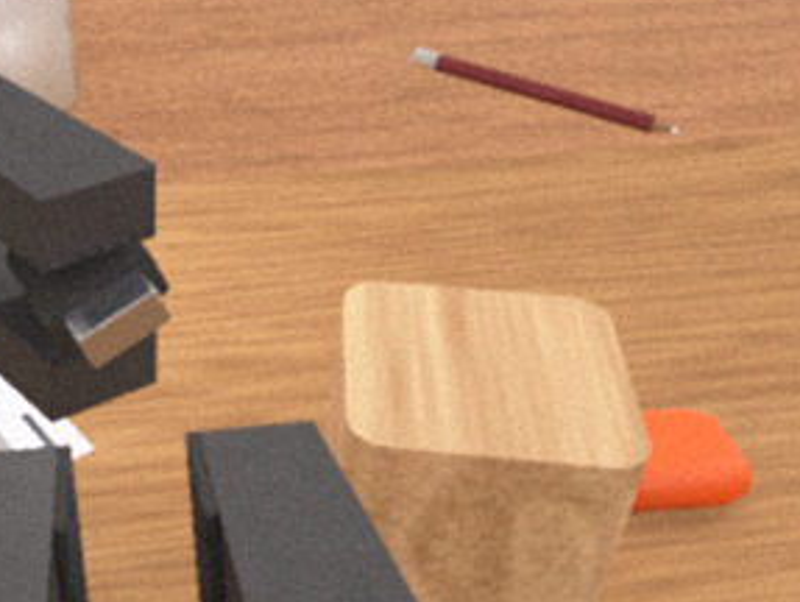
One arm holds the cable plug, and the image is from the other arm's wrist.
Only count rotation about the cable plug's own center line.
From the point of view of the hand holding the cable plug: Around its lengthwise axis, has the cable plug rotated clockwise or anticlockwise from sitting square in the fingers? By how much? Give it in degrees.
26° clockwise
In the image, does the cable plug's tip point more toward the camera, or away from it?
Toward
